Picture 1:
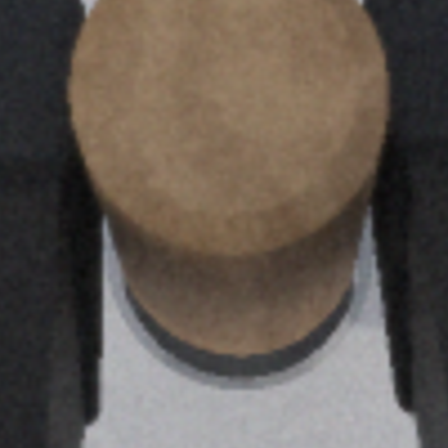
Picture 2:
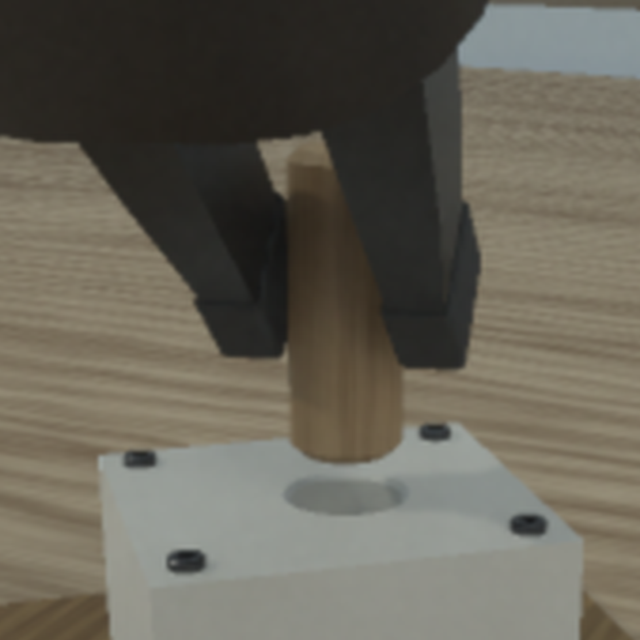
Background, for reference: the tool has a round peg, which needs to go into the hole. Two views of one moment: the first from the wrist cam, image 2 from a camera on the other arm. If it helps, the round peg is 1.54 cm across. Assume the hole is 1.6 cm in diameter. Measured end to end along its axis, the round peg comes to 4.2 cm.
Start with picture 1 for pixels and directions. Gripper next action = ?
It's lined up and straight, so slide it straight in.
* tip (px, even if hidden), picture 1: (237, 227)
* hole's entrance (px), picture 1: (238, 245)
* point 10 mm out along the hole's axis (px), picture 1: (236, 219)
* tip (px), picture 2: (346, 450)
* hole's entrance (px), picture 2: (346, 493)
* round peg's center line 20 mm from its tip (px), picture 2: (345, 308)
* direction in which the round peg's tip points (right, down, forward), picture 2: [-0.02, 0.93, 0.36]
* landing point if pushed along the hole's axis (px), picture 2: (346, 492)
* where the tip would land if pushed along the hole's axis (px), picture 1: (238, 243)
